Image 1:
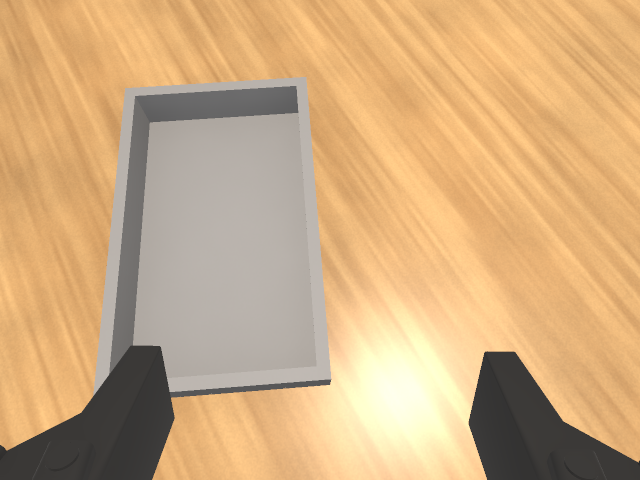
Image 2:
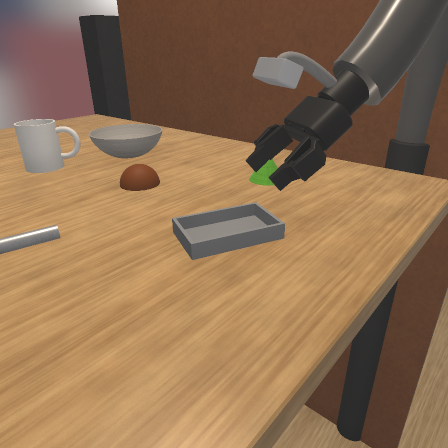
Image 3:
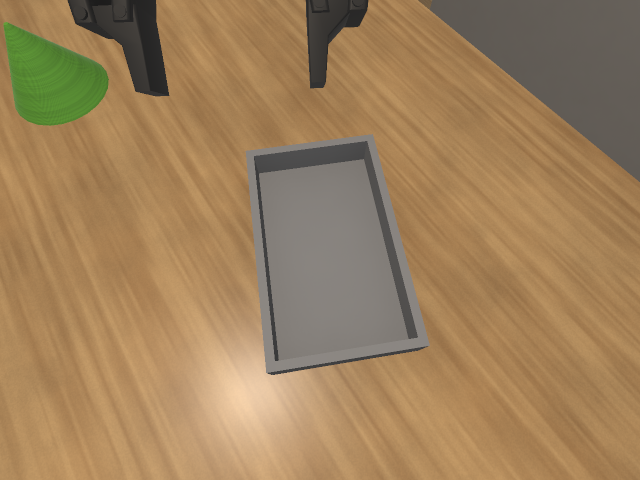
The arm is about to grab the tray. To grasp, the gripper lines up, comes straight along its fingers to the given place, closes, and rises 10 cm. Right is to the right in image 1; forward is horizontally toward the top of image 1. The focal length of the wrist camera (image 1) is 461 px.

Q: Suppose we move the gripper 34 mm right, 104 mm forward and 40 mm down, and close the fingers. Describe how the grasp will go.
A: A finger hits the tray on the way in.
